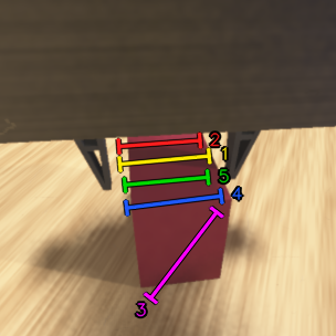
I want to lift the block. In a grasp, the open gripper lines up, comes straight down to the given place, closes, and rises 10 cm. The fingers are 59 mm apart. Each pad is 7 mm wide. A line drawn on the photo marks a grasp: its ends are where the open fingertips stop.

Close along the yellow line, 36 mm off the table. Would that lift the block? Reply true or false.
true
